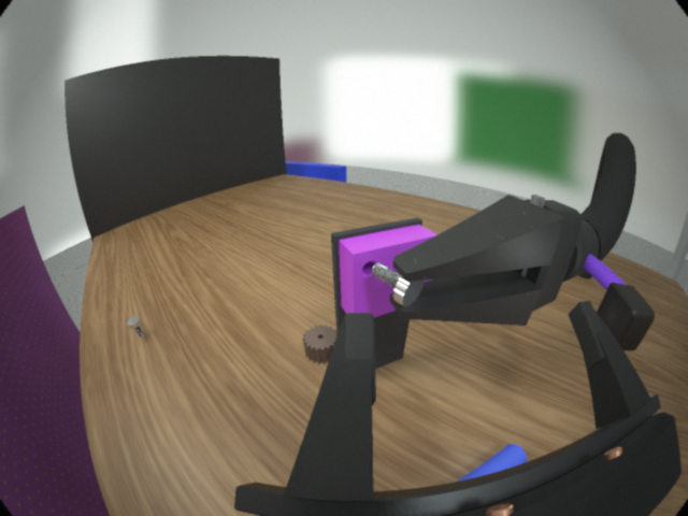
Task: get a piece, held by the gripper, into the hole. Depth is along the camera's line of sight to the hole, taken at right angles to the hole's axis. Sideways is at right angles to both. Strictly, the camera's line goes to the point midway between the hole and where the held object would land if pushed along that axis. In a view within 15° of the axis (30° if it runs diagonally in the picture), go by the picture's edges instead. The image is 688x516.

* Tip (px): (376, 269)
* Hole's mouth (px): (370, 269)
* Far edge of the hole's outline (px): (374, 273)
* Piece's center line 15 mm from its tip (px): (397, 280)
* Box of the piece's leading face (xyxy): [371, 262, 380, 275]
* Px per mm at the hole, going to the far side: 1.3
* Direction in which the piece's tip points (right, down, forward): [-0.67, -0.39, 0.64]
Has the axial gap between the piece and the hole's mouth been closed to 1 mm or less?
No
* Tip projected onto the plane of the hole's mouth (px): (370, 263)
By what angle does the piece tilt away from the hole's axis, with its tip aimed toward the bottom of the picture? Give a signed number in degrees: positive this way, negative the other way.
12
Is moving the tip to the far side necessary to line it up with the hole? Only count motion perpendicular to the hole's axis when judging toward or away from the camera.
Yes
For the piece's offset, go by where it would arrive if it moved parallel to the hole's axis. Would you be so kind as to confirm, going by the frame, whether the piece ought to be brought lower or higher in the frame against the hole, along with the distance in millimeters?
Lower, 2.5 mm
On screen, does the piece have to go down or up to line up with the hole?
Down
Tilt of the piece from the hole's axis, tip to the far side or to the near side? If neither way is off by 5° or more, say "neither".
Near side
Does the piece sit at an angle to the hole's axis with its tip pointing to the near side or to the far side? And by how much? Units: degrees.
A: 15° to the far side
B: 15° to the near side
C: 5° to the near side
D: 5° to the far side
B
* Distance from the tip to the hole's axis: 4.2 mm
